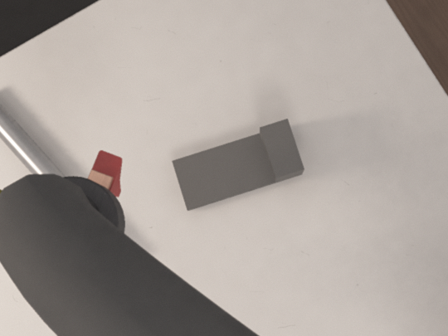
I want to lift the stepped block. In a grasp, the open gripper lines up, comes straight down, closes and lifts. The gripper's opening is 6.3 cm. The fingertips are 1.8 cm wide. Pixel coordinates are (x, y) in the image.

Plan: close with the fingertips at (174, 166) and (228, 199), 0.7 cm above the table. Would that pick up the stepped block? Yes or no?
No
